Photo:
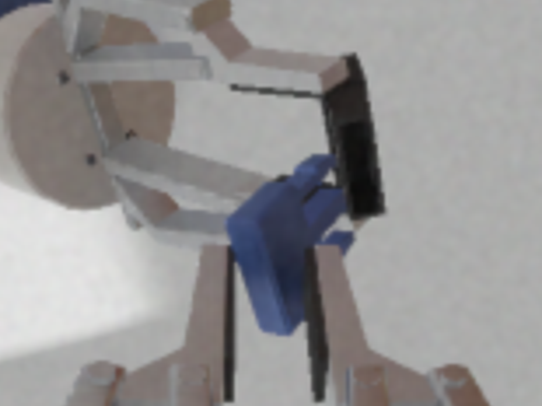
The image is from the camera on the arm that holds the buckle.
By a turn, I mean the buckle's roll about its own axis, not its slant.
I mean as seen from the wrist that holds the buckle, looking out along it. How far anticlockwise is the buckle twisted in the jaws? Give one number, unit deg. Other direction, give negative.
21
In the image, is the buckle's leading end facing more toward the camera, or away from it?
away
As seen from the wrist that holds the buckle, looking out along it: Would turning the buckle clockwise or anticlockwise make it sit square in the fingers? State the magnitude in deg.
21 deg clockwise
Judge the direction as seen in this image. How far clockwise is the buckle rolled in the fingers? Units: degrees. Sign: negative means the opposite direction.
-21
